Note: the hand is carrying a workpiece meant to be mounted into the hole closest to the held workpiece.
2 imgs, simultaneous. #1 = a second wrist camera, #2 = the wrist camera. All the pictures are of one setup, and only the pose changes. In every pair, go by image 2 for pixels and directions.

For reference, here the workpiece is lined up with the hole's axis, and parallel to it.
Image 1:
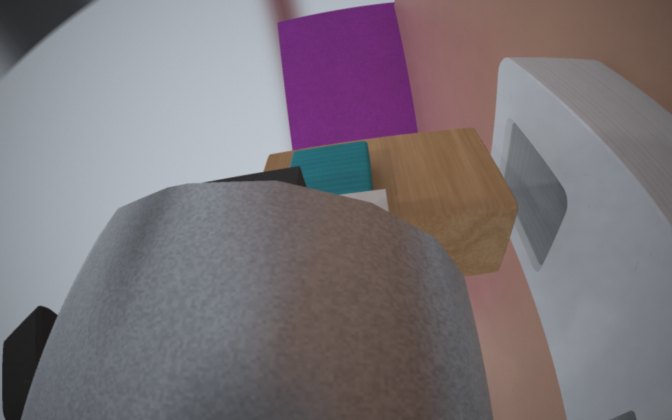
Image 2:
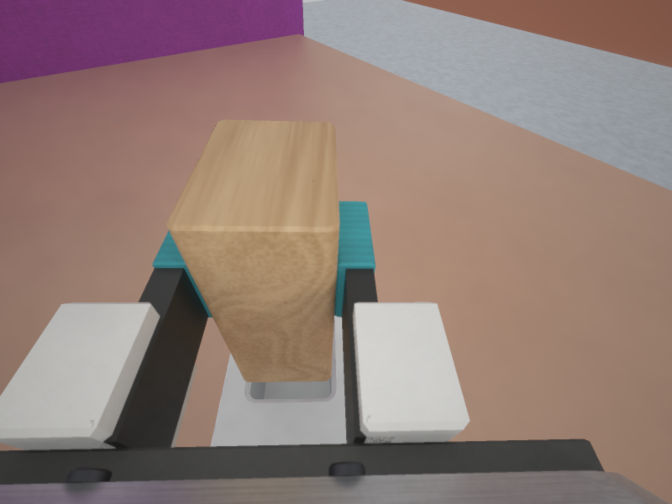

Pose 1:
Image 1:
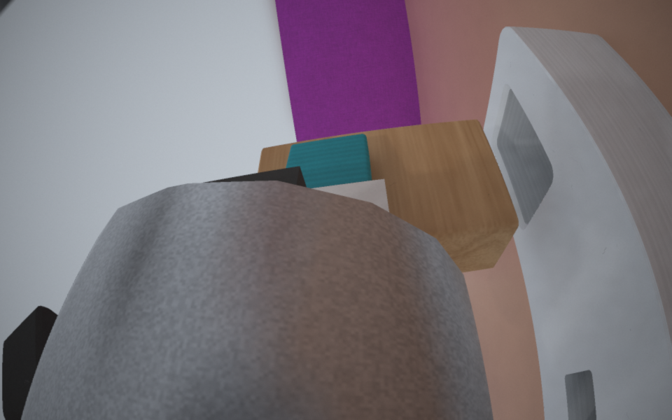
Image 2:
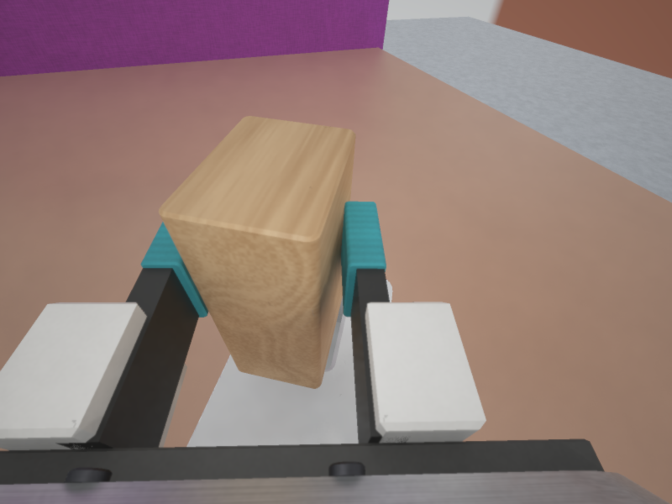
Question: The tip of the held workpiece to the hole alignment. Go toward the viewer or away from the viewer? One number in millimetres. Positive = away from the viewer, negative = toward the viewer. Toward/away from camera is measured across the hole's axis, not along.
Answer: 15.5

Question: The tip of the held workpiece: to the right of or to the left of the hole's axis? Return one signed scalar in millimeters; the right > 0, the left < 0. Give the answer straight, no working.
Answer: -5.7
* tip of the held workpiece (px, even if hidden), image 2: (294,328)
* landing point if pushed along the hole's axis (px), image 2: (296,347)
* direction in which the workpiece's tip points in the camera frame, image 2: [-0.04, 0.67, 0.74]

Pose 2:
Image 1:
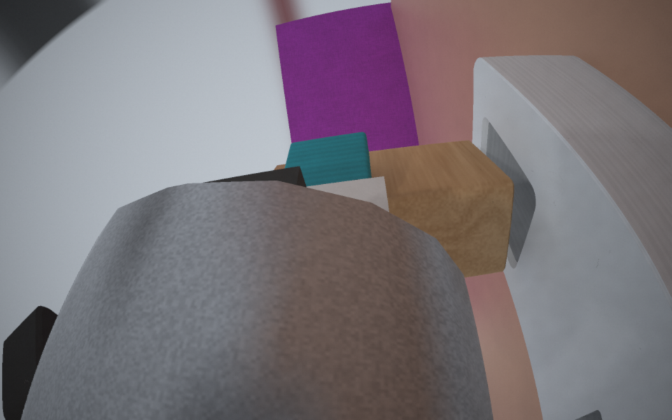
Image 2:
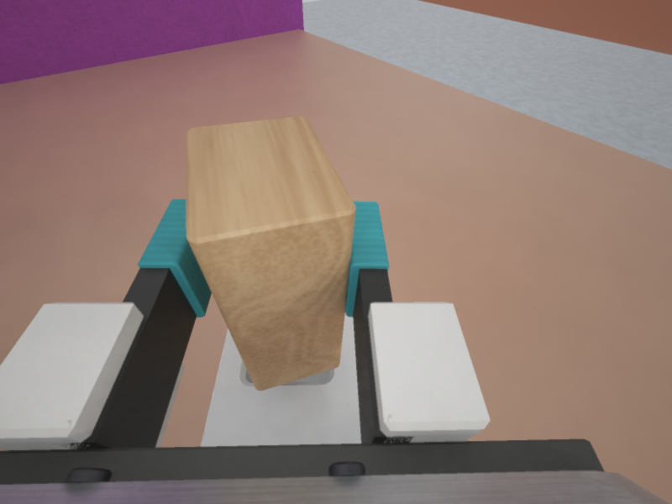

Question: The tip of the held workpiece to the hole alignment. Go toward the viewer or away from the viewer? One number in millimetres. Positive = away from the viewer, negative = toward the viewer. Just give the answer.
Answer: 3.5

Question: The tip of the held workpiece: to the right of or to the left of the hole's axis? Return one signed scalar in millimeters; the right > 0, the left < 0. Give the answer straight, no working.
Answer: -1.3
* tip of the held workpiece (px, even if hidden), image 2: (287,328)
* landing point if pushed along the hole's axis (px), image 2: (289,336)
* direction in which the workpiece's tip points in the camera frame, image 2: [-0.04, 0.67, 0.74]

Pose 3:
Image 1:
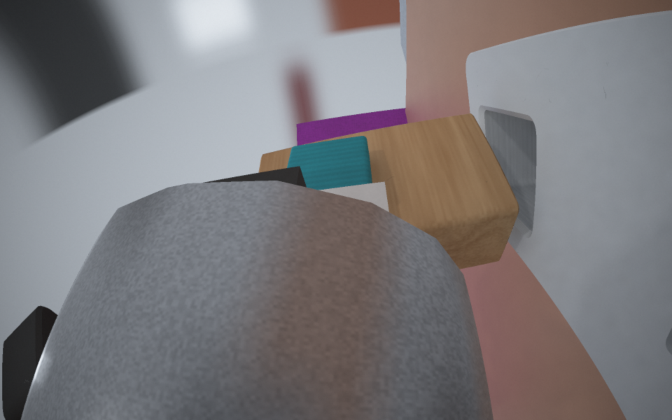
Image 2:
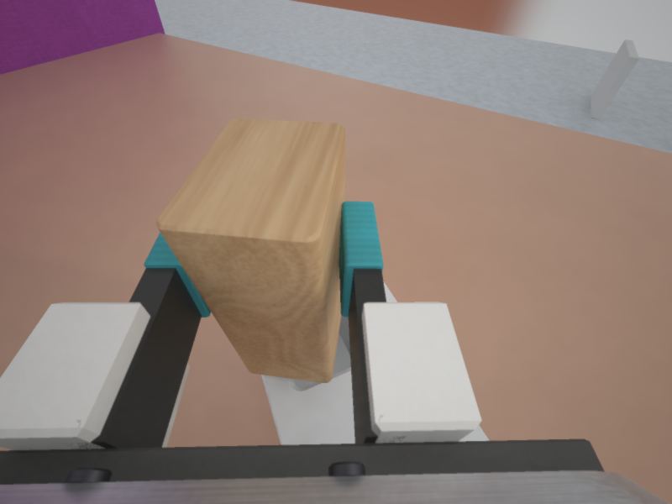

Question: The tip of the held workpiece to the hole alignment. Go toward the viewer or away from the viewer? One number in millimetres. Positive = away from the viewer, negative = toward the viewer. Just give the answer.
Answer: 3.3

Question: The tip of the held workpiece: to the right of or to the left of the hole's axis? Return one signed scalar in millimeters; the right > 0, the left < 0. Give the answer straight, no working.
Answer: -6.7
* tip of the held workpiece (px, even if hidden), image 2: (300,325)
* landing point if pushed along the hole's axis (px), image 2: (301,333)
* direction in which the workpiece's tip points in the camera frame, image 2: [0.02, 0.65, 0.76]
